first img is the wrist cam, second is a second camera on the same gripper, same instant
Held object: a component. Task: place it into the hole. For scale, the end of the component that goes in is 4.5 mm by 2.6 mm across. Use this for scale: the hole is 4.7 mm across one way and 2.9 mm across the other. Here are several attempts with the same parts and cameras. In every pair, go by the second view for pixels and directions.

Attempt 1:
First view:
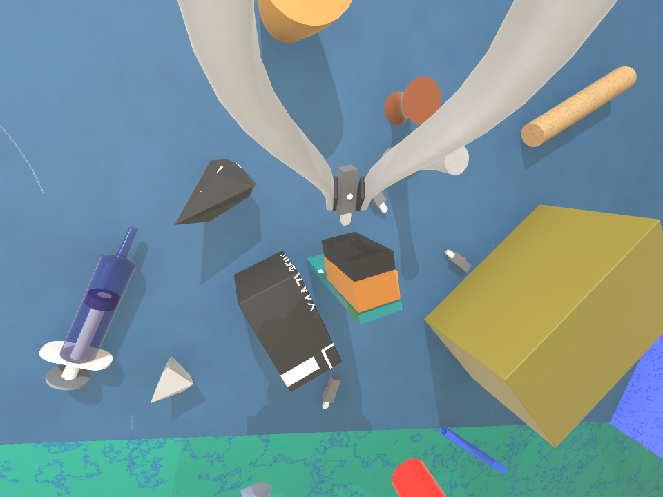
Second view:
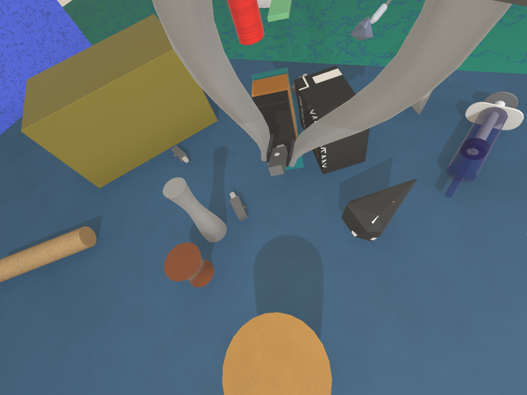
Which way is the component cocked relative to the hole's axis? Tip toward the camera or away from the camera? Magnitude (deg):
Away, 21°
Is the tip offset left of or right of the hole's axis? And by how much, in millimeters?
Right, 5 mm
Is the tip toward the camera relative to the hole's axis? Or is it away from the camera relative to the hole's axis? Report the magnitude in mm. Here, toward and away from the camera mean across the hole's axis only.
Toward, 2 mm
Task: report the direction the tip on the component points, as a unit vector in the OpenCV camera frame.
[0.14, -0.60, 0.79]

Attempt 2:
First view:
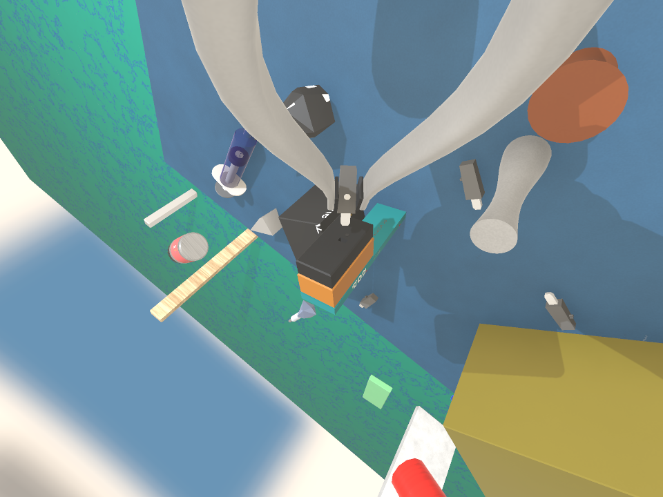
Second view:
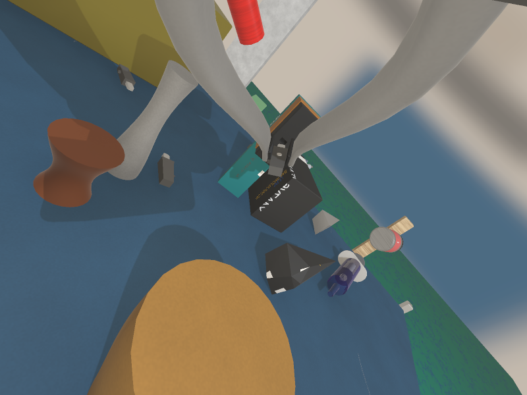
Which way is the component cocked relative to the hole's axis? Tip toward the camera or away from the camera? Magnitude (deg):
Toward, 7°
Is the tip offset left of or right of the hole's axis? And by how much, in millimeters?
Left, 1 mm
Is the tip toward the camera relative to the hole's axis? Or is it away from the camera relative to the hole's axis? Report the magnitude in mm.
Toward, 1 mm
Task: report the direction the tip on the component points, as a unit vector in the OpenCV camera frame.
[0.17, -0.61, 0.77]

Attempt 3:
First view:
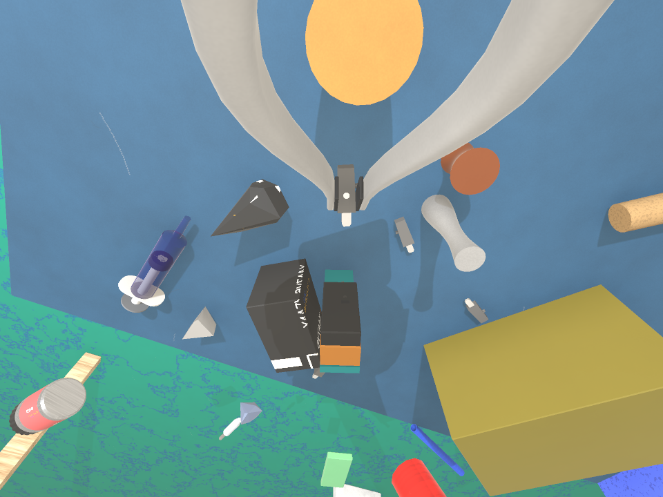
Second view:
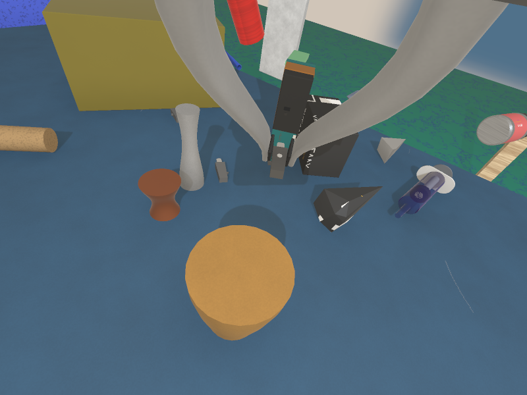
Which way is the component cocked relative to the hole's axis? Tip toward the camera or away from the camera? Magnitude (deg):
0°
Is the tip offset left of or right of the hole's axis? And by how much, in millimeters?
Right, 1 mm
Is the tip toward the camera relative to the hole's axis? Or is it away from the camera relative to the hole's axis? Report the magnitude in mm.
Toward, 1 mm
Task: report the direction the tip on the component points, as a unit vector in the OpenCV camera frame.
[0.12, -0.70, 0.71]
